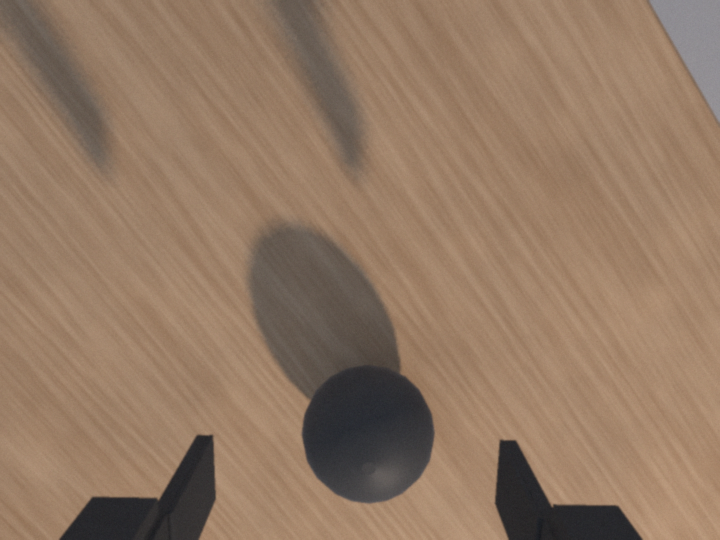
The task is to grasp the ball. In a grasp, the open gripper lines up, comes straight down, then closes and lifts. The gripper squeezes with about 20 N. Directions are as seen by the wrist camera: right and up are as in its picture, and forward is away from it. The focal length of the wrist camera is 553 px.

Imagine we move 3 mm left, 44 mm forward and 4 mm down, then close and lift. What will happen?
It's held firmly, and lifts cleanly.

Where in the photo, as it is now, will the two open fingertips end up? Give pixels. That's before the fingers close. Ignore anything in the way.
(239, 435) and (457, 438)

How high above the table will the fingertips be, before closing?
20 mm

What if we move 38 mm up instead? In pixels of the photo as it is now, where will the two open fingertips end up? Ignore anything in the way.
(215, 331) and (496, 335)

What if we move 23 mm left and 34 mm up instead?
(131, 344) and (413, 349)

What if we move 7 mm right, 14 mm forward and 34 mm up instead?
(250, 336) and (507, 340)

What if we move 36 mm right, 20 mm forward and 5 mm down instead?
(348, 458) and (596, 463)

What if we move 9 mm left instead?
(181, 466) and (462, 471)

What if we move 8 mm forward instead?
(222, 457) and (490, 462)
